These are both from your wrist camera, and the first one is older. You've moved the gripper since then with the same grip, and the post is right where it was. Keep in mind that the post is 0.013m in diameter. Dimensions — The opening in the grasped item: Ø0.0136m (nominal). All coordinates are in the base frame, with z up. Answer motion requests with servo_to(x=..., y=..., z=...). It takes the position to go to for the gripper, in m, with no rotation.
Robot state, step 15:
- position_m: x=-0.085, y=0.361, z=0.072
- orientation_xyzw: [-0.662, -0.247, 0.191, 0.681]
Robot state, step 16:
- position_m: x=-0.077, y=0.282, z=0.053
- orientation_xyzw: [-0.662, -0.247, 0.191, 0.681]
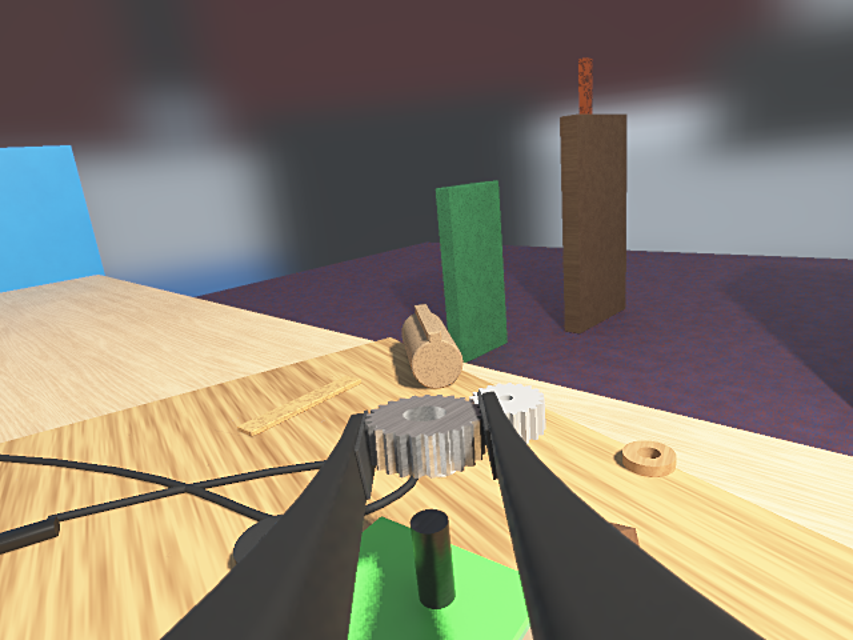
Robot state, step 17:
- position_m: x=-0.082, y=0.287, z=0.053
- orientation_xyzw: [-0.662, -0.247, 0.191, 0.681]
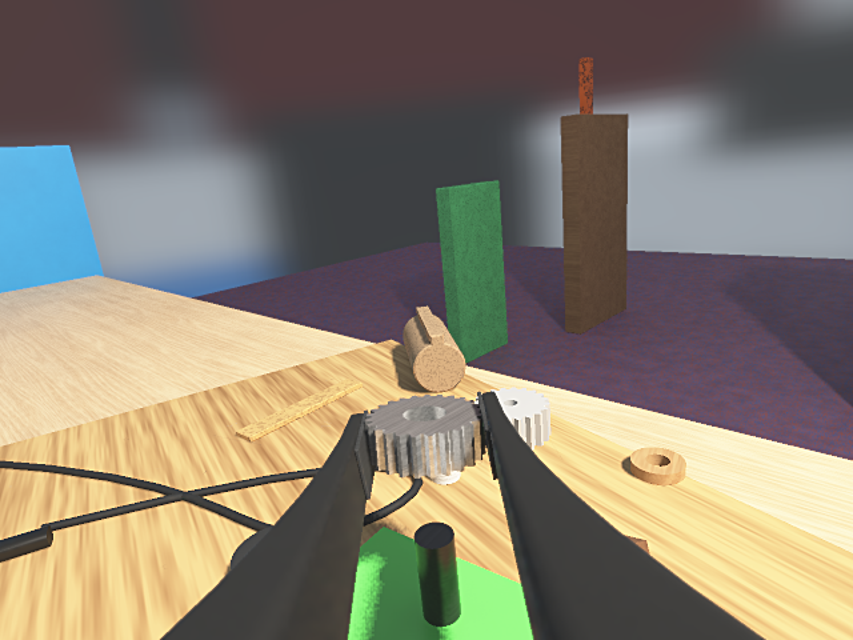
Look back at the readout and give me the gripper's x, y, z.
x=-0.082, y=0.287, z=0.053

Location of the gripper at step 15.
x=-0.085, y=0.361, z=0.072
